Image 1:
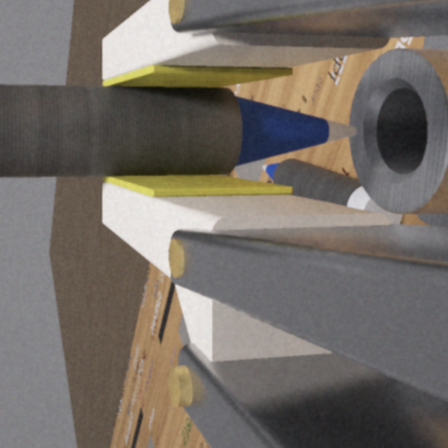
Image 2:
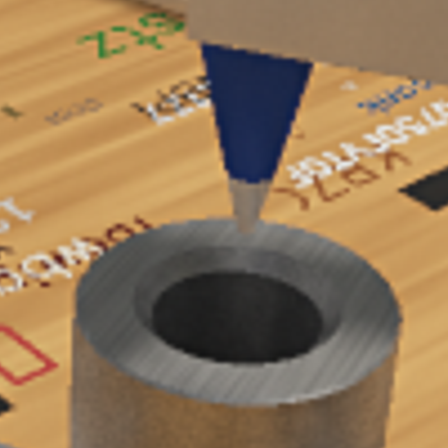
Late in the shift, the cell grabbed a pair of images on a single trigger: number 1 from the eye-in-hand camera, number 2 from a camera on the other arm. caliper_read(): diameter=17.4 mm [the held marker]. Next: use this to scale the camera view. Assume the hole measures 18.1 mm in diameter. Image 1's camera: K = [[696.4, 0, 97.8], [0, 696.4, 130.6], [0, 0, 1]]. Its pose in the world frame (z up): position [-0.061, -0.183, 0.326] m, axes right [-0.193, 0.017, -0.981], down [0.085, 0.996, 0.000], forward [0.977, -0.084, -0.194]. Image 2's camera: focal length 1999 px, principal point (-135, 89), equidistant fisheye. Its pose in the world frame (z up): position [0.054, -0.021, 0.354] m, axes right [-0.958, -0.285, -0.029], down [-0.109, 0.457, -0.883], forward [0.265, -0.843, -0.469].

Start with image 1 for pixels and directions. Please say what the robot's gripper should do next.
It's lined up and straight, so slide it straight in.
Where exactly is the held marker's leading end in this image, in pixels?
(354, 131)
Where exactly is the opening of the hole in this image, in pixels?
(393, 131)
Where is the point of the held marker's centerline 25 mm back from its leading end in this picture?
(239, 131)
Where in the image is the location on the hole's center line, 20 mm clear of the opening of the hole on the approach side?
(304, 131)
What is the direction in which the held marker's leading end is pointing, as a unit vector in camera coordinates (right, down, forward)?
[0.98, 0.00, 0.19]
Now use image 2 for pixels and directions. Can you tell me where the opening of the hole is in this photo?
(238, 302)
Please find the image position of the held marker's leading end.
(245, 229)
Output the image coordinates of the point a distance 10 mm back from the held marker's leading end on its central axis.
(252, 144)
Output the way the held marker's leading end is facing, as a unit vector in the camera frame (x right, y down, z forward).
[0.03, 0.88, 0.47]
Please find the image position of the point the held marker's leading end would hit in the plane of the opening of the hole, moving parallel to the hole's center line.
(239, 302)
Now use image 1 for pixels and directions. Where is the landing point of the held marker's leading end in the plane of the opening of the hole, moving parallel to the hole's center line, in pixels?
(393, 131)
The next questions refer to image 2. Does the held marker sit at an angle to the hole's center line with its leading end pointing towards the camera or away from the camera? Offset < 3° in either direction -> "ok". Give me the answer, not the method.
ok
